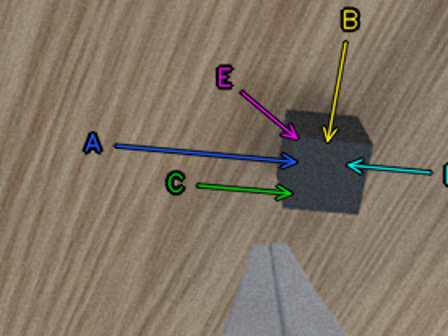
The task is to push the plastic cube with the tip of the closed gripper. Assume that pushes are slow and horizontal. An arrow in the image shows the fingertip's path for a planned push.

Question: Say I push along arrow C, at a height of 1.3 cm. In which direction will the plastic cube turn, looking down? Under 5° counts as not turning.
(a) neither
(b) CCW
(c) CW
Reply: b
